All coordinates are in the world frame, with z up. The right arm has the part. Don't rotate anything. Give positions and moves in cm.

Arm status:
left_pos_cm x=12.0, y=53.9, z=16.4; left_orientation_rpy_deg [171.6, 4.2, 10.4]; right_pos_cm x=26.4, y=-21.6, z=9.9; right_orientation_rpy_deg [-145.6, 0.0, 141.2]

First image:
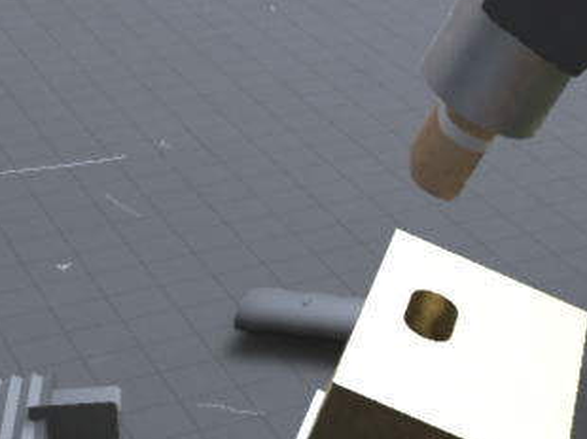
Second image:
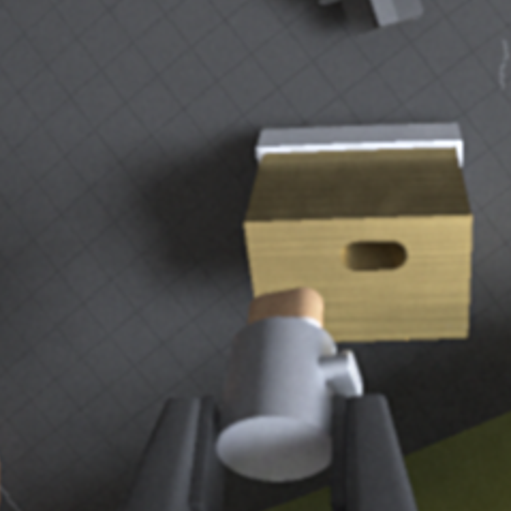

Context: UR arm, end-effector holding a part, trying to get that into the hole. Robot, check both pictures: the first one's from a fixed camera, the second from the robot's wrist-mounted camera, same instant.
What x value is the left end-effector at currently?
12.0 cm
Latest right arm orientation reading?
[-145.6, 0.0, 141.2]
